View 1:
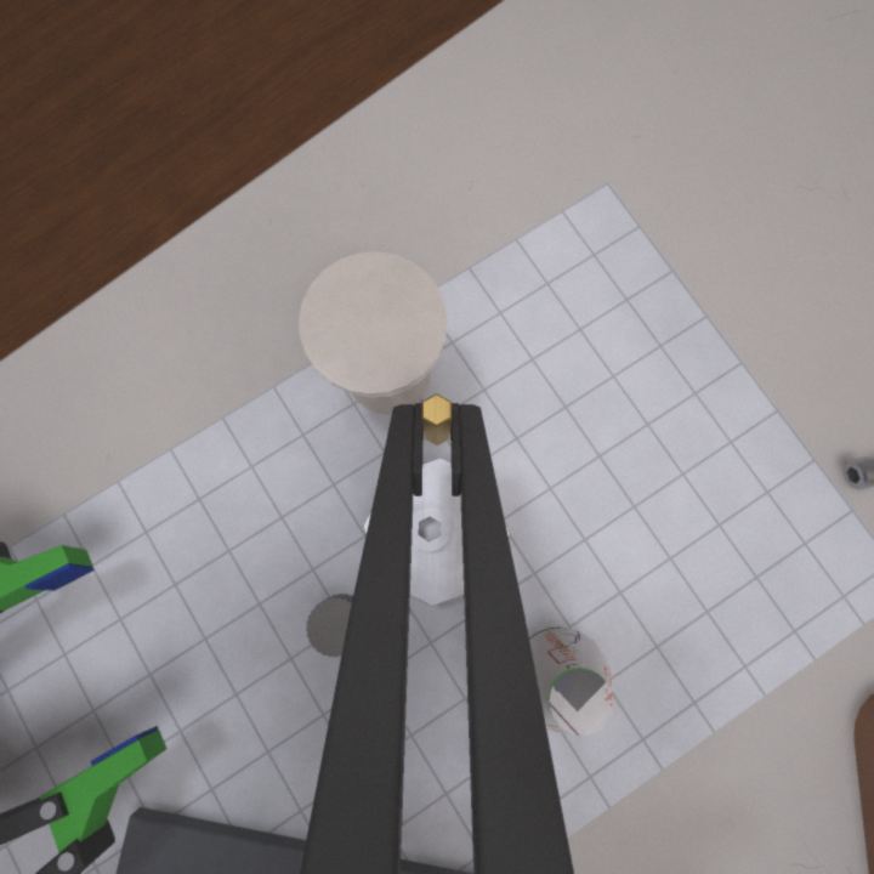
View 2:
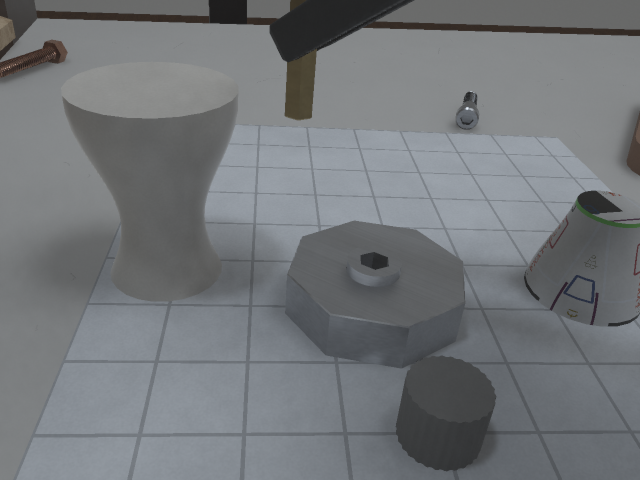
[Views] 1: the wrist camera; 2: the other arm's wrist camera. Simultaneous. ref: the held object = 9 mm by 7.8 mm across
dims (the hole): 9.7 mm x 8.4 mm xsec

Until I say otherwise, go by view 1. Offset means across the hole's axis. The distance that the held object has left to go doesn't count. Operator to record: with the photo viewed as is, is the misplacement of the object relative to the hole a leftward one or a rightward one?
Rightward

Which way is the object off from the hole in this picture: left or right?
right

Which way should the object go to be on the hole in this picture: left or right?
left

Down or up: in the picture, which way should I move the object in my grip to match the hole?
down
